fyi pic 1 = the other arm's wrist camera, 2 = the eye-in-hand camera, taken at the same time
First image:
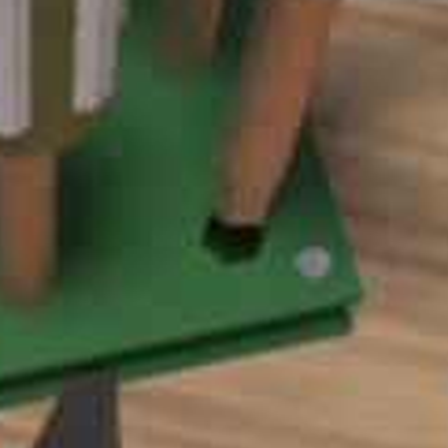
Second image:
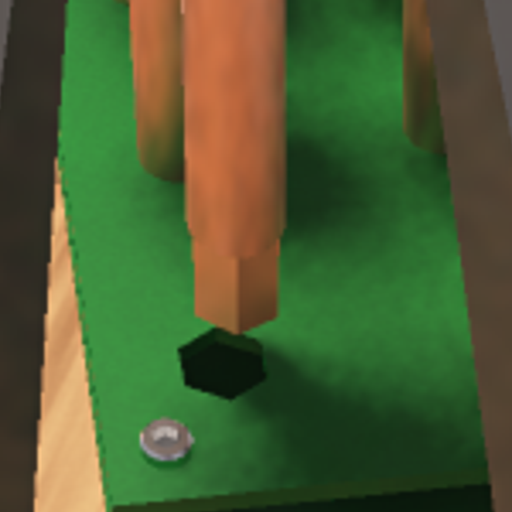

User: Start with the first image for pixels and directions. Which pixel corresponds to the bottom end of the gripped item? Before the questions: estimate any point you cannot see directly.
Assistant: x=239, y=199
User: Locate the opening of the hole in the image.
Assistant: x=233, y=236
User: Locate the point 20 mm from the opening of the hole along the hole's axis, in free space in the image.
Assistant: x=246, y=164
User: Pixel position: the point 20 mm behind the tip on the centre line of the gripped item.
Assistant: x=263, y=120
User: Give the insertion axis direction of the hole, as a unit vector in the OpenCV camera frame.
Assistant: [0.00, 0.37, 0.93]
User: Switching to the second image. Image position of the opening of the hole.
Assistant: x=223, y=362
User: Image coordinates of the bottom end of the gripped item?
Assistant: x=236, y=301
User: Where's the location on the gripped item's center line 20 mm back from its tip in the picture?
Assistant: x=234, y=135
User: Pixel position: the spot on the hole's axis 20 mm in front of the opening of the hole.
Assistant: x=216, y=192
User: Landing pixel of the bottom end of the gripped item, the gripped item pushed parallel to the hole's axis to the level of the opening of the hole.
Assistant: x=238, y=365
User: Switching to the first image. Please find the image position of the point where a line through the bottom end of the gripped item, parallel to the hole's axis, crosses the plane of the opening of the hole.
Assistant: x=234, y=226
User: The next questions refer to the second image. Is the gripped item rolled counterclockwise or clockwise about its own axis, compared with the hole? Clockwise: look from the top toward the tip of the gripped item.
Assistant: Clockwise
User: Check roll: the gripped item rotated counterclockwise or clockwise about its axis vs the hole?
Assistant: Clockwise
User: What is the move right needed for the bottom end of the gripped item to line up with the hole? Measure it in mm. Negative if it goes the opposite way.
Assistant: -1
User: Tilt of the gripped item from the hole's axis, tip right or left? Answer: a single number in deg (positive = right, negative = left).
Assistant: -1
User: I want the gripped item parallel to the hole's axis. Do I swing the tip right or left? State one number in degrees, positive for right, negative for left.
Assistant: 1
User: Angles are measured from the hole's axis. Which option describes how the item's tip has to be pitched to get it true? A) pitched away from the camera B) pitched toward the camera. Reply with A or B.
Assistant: B
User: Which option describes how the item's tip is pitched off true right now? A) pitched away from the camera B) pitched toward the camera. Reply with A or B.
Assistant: A
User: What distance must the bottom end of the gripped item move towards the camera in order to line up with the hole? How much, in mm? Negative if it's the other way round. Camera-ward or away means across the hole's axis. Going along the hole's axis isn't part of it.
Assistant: 0
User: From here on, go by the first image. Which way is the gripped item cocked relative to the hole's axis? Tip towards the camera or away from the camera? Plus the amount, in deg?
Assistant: 2 degrees towards
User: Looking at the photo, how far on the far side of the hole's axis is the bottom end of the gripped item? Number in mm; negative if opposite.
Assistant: 1
